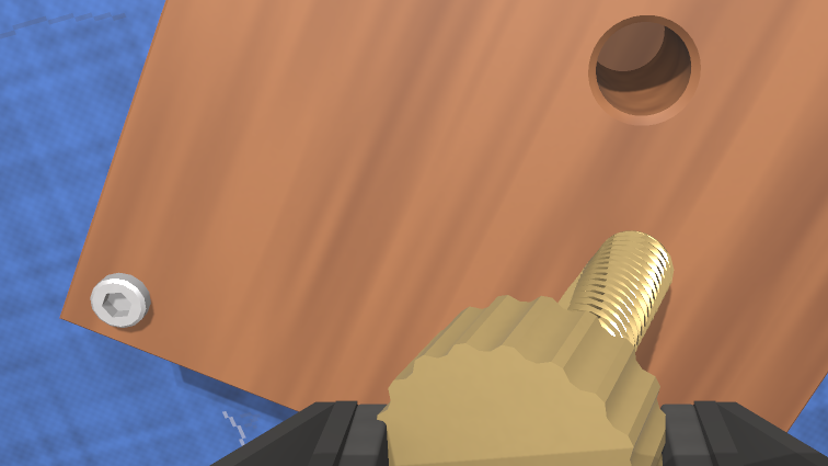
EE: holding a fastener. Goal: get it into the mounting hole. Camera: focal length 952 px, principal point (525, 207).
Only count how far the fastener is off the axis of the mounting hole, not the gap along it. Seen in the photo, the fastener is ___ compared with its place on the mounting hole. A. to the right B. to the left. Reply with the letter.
B
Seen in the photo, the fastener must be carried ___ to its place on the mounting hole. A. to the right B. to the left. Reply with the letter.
A
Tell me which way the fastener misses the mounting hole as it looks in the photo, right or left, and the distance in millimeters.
Left, 7 millimeters
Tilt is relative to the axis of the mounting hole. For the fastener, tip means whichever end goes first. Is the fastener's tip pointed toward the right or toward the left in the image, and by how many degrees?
Toward the right, 18.5°
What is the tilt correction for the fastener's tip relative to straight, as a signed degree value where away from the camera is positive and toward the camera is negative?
-7.8°
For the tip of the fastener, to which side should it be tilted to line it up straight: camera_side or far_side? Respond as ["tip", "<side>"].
["tip", "camera_side"]
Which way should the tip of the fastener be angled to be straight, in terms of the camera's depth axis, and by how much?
Toward the camera, 7.8°
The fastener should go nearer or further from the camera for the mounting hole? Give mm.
Nearer, 18 mm.
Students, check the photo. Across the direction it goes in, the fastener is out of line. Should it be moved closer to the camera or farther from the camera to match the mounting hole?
Closer
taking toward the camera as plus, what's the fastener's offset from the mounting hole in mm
-18 mm
